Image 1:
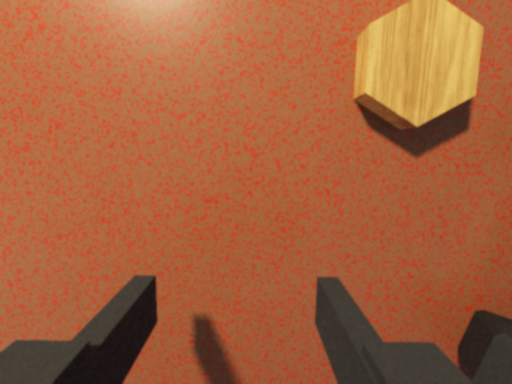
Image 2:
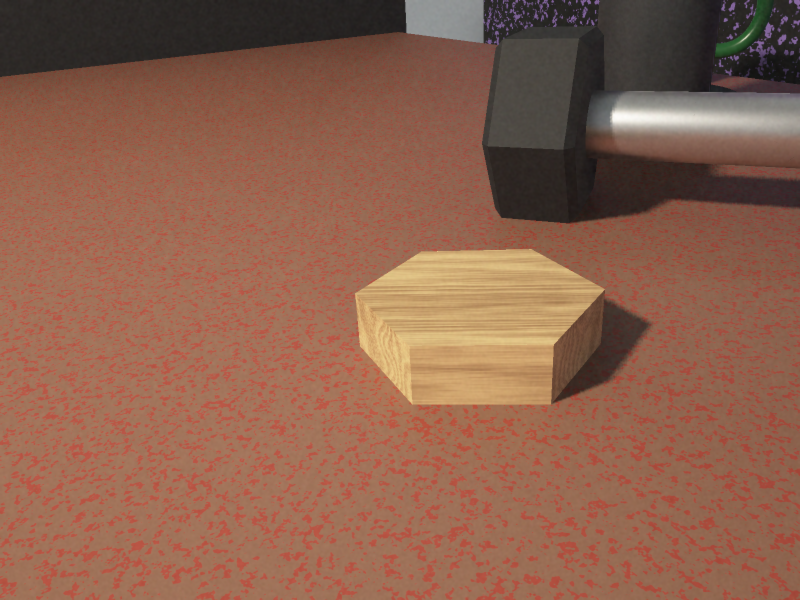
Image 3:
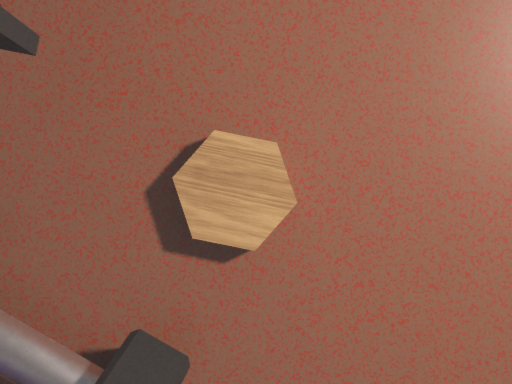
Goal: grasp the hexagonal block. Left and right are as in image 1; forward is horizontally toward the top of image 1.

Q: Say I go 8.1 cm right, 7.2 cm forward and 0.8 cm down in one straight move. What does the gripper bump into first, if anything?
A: Nothing
